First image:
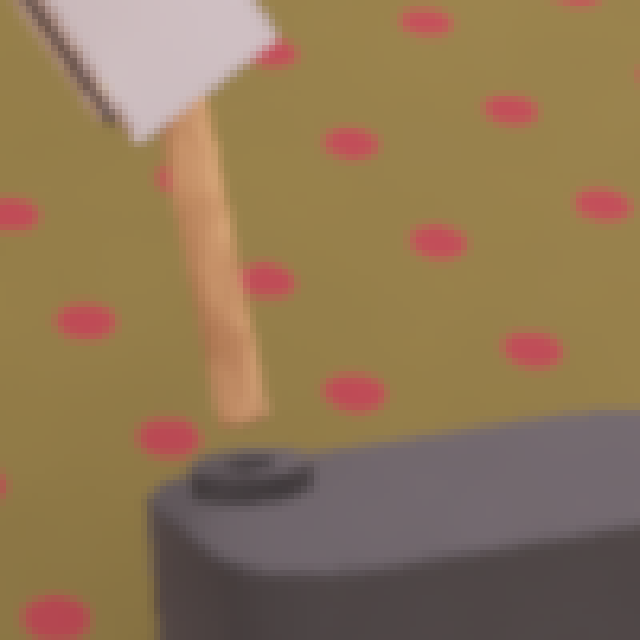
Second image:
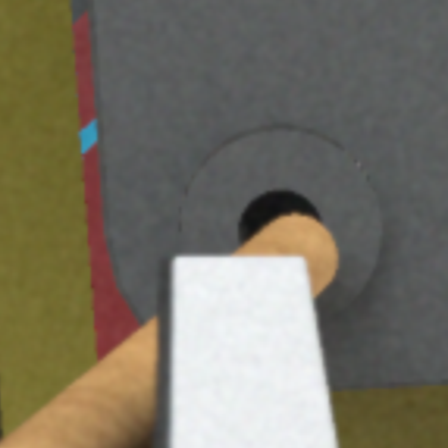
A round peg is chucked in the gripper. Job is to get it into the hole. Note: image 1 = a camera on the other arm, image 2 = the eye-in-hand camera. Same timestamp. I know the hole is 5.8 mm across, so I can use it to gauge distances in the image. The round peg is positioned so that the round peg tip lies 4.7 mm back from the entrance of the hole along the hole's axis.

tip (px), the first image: (243, 424)
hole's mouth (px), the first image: (250, 462)
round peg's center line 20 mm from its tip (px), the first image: (208, 246)
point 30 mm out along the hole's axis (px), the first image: (230, 194)
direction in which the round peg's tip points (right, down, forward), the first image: [0.20, 0.98, 0.05]
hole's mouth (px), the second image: (280, 232)
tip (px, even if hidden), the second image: (298, 254)
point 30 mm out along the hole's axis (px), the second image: (295, 321)
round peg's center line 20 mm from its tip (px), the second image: (213, 330)
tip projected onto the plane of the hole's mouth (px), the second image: (296, 242)
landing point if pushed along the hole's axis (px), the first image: (247, 465)
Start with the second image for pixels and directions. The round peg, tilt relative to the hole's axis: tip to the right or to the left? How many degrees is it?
17 deg right
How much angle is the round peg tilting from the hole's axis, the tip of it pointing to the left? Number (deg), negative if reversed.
-17
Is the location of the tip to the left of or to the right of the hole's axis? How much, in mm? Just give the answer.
1.1 mm right
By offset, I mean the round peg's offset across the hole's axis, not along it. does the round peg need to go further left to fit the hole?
yes
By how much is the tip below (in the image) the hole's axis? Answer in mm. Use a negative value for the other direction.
+0.7
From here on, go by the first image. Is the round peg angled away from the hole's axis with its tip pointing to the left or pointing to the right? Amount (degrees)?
7 deg right
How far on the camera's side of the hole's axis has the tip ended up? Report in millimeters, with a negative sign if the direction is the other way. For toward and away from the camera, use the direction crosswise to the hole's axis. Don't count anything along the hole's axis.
+1.2
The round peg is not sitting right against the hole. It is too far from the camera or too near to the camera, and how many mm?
Too near to the camera, by 1.2 mm.
